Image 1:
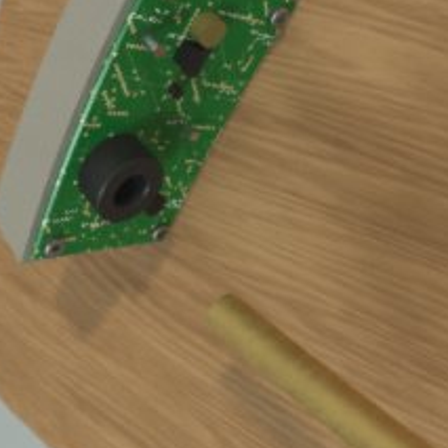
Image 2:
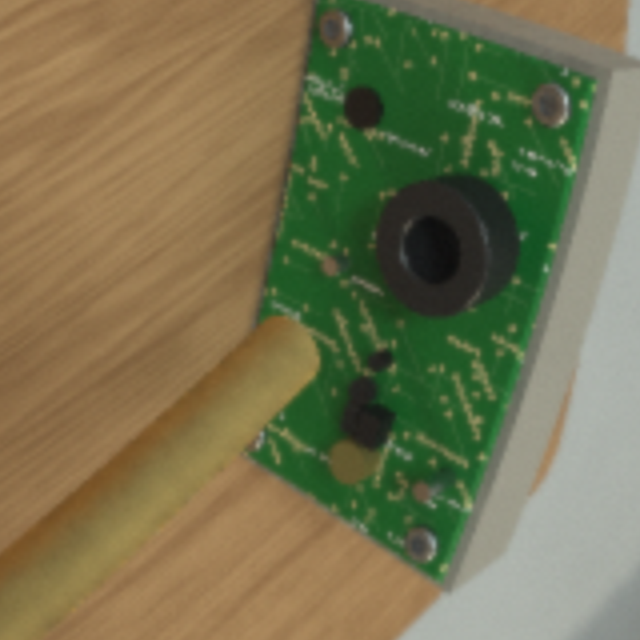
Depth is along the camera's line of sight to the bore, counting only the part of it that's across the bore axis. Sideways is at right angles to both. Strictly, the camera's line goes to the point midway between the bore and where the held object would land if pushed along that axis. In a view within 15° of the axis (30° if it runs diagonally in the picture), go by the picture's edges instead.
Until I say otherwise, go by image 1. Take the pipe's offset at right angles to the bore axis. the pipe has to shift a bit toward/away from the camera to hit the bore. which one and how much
away, 6.7 mm
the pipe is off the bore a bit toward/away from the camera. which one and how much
toward, 6.7 mm
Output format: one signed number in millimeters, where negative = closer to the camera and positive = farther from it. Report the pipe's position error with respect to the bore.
-6.7
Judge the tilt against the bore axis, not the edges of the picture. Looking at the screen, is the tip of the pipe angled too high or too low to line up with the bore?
Too low
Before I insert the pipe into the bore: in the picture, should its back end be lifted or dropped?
Dropped
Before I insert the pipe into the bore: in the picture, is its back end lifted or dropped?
Lifted
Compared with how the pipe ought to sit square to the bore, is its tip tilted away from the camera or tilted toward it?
Away from the camera
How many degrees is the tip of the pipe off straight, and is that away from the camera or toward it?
15.5°, away from the camera
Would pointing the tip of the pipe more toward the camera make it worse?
No
